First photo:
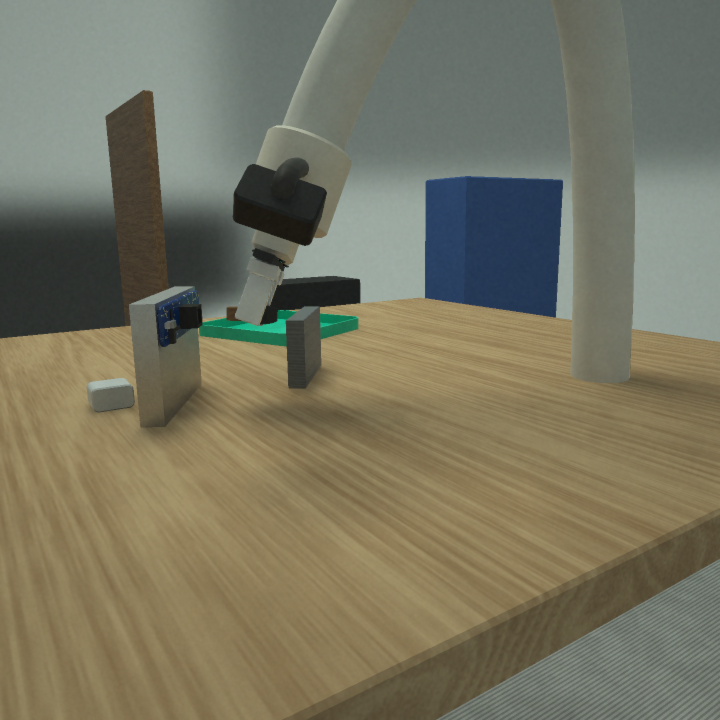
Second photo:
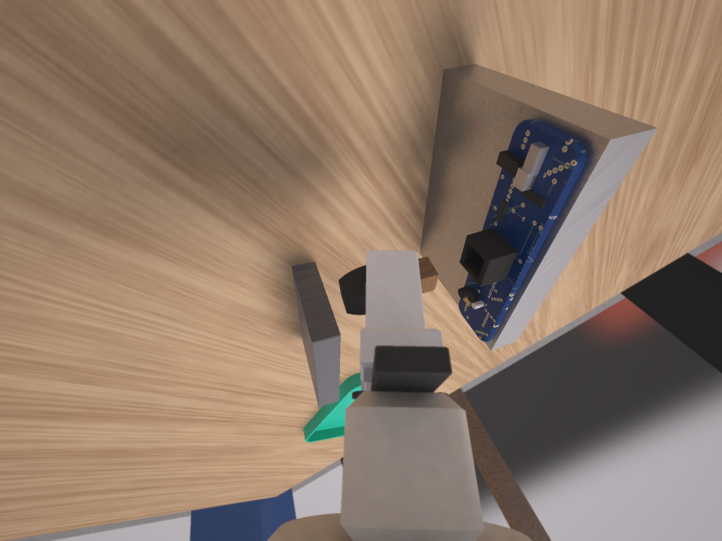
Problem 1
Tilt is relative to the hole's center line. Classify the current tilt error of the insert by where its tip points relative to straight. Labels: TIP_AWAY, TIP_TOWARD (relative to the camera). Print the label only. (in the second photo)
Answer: TIP_TOWARD
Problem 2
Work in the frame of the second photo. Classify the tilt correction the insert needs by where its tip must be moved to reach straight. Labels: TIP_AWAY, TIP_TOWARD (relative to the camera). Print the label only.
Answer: TIP_AWAY
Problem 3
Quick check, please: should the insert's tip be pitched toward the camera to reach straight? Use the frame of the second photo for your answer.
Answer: No
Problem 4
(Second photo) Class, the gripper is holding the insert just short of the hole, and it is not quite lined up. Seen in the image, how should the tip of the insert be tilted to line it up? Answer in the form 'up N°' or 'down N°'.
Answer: up 2.3°
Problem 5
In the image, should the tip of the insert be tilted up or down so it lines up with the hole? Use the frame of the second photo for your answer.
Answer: up
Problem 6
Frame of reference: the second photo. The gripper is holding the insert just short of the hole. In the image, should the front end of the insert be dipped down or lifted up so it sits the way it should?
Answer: up
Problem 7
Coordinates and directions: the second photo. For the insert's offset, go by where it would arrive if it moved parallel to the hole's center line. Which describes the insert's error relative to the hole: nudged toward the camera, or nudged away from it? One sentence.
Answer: It's nudged toward the camera.
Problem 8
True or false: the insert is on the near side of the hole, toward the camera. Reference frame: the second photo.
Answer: True
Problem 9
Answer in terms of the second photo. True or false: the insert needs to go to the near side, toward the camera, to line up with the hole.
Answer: False
